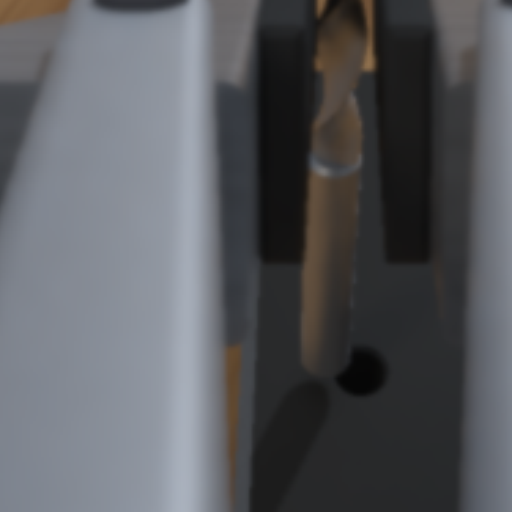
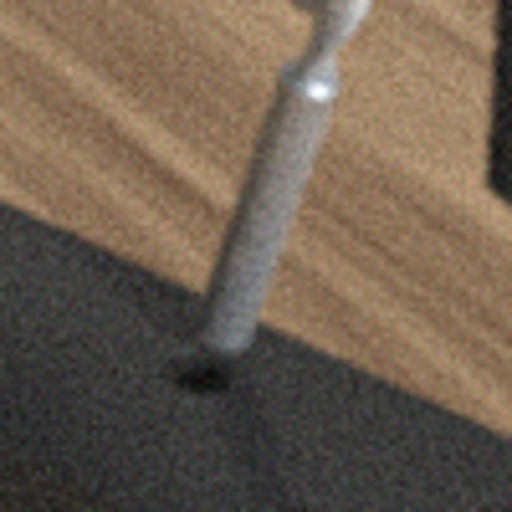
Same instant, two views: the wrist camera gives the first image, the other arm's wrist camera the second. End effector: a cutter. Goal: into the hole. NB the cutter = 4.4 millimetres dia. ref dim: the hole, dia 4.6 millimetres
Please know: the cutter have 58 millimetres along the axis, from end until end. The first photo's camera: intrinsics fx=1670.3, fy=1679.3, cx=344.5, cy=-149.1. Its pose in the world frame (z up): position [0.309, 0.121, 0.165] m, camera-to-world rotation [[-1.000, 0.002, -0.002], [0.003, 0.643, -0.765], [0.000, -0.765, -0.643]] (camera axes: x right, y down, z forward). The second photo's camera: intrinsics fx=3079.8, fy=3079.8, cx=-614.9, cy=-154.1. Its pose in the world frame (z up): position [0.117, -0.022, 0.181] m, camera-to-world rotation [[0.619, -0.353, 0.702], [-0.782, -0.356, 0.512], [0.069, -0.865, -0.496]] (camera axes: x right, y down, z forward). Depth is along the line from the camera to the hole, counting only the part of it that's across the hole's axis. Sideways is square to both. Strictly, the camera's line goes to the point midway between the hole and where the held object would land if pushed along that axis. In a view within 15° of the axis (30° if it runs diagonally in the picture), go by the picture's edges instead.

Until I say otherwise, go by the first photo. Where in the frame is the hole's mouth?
(359, 371)

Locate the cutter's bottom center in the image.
(324, 359)

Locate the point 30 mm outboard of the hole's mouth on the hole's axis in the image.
(361, 153)

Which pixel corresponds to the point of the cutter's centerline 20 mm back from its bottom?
(331, 204)

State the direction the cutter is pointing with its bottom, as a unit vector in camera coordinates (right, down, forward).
[-0.04, 0.81, 0.58]

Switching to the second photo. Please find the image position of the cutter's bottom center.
(219, 335)

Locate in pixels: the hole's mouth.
(197, 371)

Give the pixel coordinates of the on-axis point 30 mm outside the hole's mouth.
(280, 45)

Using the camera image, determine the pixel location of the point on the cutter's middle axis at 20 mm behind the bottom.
(289, 135)

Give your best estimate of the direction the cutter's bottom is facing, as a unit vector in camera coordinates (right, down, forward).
[-0.11, 0.82, 0.56]

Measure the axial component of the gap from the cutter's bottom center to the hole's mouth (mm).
2

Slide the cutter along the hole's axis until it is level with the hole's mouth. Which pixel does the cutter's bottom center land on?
(215, 352)

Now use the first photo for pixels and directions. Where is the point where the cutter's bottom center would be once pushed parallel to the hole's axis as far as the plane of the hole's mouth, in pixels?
(325, 370)

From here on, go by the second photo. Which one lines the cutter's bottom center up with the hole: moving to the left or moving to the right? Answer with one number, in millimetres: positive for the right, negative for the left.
-1

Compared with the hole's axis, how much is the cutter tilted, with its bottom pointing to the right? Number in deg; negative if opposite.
-3.6

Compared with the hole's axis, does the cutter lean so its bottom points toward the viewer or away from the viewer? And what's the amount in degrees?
3.2 deg away

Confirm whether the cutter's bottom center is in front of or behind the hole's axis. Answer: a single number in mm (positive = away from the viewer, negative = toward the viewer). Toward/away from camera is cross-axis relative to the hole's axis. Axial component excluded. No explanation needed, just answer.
+3

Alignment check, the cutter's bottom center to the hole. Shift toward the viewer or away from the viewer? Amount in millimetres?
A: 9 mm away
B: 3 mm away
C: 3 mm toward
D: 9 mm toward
C

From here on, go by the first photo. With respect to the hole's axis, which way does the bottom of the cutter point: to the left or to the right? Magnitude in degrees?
2.1 deg left
